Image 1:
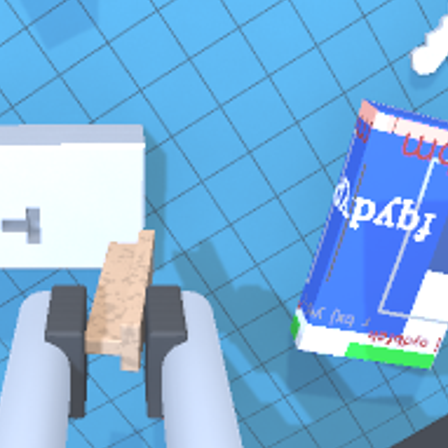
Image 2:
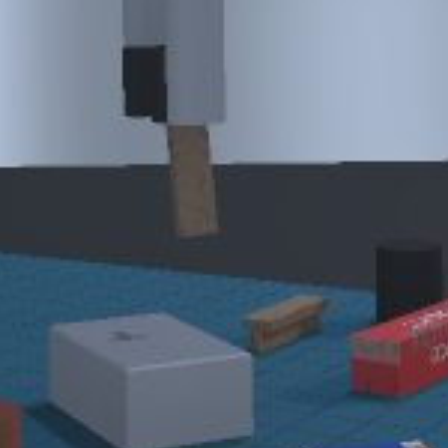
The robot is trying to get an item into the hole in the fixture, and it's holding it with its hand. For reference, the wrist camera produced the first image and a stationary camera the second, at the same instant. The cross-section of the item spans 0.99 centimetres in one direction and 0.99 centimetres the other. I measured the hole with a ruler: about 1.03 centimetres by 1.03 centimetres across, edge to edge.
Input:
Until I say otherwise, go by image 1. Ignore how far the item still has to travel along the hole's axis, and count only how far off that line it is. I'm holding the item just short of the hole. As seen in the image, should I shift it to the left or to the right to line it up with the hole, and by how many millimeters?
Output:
To the left, 27.0 mm
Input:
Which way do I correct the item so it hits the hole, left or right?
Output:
left
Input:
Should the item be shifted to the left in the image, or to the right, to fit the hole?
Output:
It should be shifted to the left.
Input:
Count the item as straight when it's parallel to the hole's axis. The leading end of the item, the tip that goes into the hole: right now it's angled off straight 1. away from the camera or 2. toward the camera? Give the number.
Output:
2
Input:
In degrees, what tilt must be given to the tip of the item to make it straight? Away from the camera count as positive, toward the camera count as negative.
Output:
+3°
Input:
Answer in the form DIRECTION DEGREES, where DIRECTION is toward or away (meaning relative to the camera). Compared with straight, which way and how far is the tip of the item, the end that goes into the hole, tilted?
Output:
toward 3
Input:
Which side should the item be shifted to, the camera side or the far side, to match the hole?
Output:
The far side, 10.9 mm.
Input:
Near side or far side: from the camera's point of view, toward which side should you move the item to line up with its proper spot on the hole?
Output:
Far side
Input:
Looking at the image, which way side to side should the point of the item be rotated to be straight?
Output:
Left
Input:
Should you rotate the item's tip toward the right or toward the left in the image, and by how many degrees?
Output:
Toward the left, 6°
